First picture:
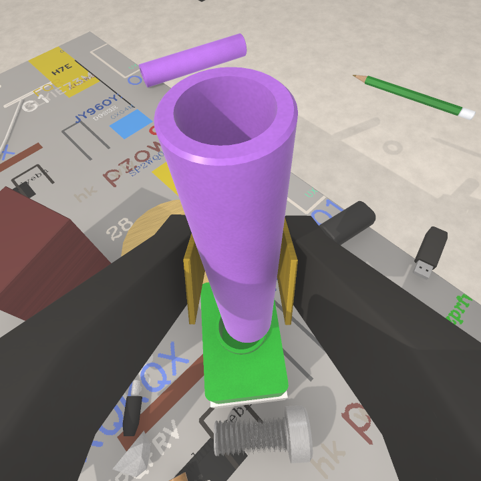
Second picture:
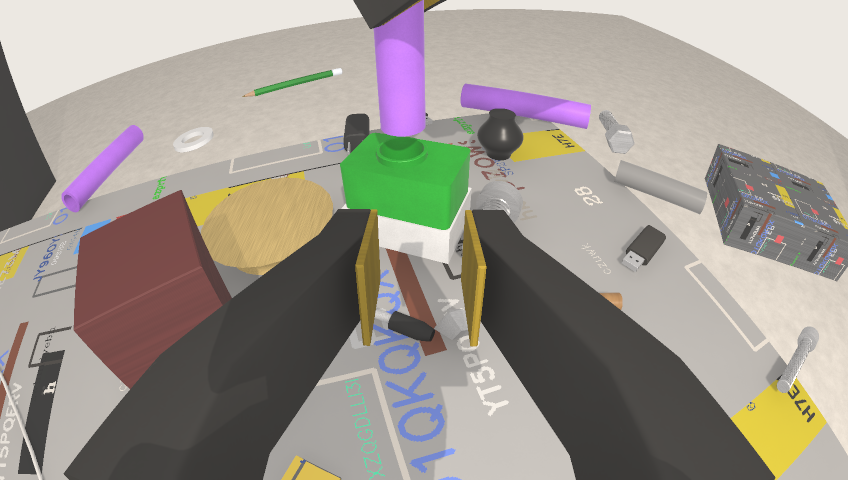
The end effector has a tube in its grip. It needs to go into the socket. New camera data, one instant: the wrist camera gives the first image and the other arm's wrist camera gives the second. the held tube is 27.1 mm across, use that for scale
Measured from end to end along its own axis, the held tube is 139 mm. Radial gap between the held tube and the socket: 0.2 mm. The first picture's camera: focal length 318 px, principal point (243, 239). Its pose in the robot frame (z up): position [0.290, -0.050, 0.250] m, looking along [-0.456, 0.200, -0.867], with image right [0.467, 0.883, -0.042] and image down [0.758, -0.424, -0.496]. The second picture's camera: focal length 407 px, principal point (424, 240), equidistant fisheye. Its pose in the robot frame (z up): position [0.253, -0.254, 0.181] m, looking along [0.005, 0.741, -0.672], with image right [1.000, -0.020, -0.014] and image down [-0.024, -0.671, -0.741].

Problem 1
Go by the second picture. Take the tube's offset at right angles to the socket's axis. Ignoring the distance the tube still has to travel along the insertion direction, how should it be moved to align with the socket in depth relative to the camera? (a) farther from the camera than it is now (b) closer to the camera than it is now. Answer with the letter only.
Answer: b

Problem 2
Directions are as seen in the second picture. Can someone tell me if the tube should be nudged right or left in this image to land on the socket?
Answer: It should be nudged left.

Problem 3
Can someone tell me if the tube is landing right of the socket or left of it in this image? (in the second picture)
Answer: It's landing right of it.
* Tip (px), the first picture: (247, 318)
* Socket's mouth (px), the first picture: (241, 325)
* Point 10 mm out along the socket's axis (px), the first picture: (240, 321)
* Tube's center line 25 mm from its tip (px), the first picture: (245, 304)
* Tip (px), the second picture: (403, 126)
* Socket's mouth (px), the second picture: (401, 148)
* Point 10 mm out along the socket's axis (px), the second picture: (401, 133)
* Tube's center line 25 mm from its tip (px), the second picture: (401, 87)
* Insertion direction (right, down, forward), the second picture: [0.01, 0.74, 0.67]
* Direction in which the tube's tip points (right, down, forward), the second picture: [0.01, 0.74, 0.67]
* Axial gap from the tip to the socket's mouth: 13.3 mm
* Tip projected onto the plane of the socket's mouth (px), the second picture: (403, 145)
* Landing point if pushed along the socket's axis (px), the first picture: (248, 324)
